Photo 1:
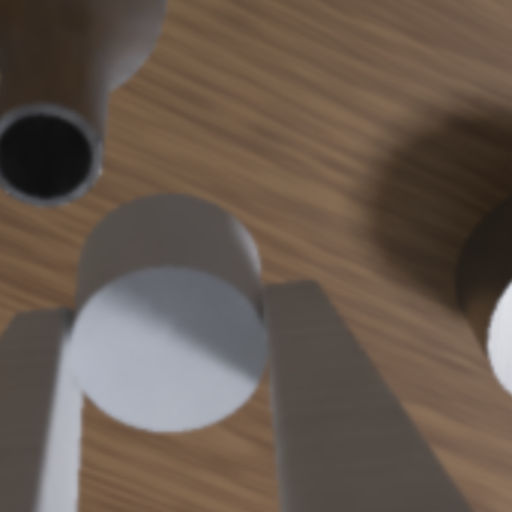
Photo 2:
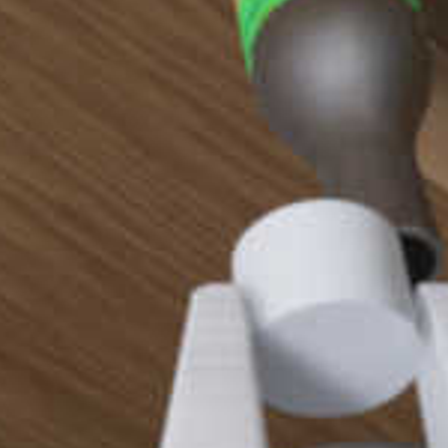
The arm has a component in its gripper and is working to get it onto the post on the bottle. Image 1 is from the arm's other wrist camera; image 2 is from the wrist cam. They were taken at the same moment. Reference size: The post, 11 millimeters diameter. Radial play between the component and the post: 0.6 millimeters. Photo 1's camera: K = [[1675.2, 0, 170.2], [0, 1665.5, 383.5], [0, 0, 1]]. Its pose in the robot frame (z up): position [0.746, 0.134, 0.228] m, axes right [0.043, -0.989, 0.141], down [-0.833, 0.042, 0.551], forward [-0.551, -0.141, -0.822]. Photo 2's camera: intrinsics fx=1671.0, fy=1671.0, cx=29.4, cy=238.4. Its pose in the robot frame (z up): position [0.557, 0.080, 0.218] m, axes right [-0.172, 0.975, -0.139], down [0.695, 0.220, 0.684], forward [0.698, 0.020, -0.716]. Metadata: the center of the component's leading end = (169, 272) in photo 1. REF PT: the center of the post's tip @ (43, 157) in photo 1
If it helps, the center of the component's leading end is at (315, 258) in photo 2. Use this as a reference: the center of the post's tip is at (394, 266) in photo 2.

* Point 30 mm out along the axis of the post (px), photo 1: (16, 345)
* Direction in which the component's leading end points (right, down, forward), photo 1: [0.00, -0.55, 0.83]
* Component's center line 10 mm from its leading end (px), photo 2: (328, 333)
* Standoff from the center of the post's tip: 8 mm
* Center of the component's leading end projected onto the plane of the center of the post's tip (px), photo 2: (304, 204)
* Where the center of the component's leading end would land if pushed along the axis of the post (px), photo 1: (170, 225)

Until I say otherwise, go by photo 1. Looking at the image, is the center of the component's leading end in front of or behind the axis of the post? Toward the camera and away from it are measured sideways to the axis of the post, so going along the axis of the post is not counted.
Behind

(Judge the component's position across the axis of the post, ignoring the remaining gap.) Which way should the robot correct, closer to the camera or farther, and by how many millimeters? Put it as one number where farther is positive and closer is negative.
-6 mm

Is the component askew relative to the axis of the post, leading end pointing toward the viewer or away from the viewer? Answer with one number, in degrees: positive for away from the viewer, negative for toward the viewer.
3
